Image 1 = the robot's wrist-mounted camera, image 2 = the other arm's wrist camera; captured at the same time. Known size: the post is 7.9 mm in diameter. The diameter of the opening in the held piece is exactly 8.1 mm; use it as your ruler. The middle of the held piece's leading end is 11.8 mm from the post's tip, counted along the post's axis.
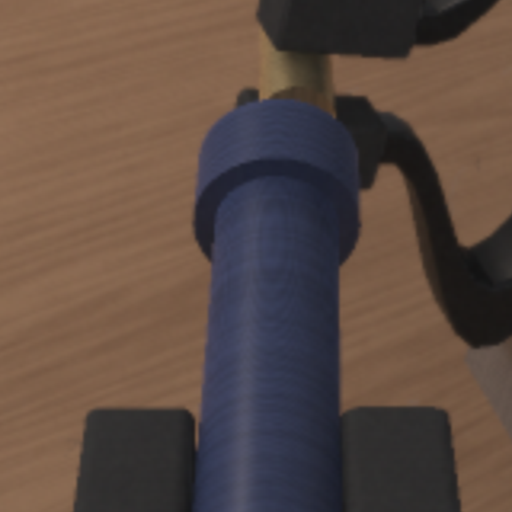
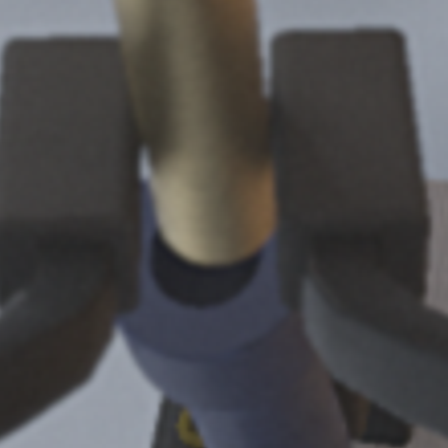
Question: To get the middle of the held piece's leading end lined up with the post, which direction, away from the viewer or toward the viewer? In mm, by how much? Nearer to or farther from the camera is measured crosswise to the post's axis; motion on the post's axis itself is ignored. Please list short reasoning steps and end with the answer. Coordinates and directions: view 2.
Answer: View 2: leading end at (204,253), post at (218,206)
View 1: leading end at (278,162), post at (297,119)
Let g be the gap along the axis, d the offset away from view 2's camera, and s the offset to the right in view 2
s ≈ -1.4 mm
In view 2 it looks 3.0 mm out along the axis: 0.45 g - 0.89 d - 0.01 s = 3.0
In view 1 it looks -1.9 mm across the axis (right is positive): -0.93 d - 0.36 s = -1.9
Solving: g = 11.7 mm, d = 2.6 mm
Answer: Toward, 2.6 mm
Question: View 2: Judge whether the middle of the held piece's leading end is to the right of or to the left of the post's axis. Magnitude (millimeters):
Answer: Left, 1.4 mm
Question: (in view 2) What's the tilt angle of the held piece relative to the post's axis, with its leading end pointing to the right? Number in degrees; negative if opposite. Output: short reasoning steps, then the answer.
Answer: Leading end at (204,253)
30 mm back along its center line: (267,411)
If it were straight, that would be at (233,414)
The difference has a component of 34.6 px to the right
At about 12.33 px/mm, that's 34.6 / 12.33 = 2.8 mm
Its back end leans asin(2.8 / 30) = 5° that way, so its leading end points to the left
Answer: -5
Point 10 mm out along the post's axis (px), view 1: (298,171)
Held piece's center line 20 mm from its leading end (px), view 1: (274,301)
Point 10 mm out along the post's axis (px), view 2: (228,272)
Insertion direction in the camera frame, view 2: [-0.07, -0.63, -0.78]
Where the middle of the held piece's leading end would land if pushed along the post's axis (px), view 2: (191,174)
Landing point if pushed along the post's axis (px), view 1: (278,101)
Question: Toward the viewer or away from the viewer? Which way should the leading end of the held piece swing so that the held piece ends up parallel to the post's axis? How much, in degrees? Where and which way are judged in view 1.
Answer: Away, 5 degrees
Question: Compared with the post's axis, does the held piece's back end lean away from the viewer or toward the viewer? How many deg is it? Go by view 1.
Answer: Away, 5 degrees
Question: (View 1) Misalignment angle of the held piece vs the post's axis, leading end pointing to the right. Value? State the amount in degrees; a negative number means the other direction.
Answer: 1
